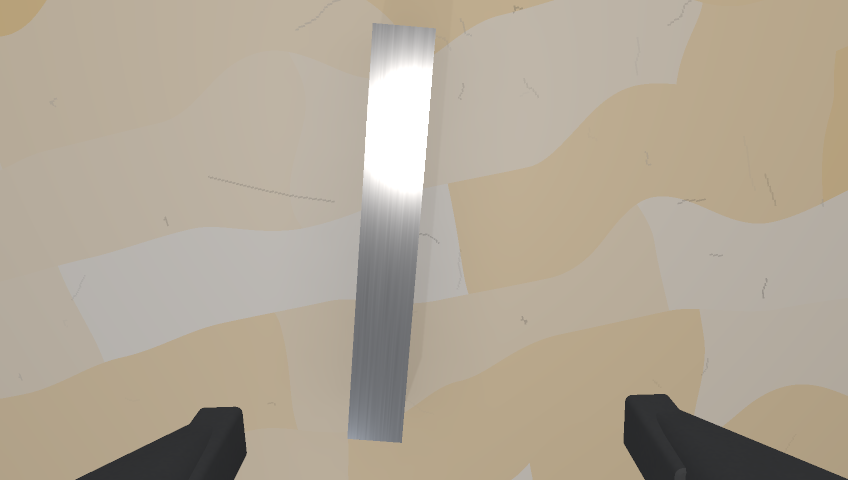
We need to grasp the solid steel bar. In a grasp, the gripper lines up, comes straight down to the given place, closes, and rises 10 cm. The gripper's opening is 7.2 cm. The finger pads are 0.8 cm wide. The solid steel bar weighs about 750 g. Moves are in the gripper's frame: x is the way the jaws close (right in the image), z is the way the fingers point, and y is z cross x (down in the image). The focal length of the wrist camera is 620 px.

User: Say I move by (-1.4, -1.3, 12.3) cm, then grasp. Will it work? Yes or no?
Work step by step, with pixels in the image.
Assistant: Open fingertips: (296, 233) and (485, 227)
Their height above the table: 1.8 cm
Way in: clear.
The fingers overlap it by 1.1 cm from their tips.
Width at the pads: 2.2 cm
Once gripped, the pads press on it about 5° from head-on.
Weight: about 750 g
Center of mass: (390, 240), 0.5 cm horizontally from the middle of where it's gripped
The pads can hold that.
Answer: Yes

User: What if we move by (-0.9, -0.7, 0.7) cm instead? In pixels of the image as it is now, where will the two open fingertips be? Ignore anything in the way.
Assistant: (206, 382) and (566, 372)

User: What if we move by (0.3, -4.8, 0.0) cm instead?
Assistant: (237, 178) and (652, 165)
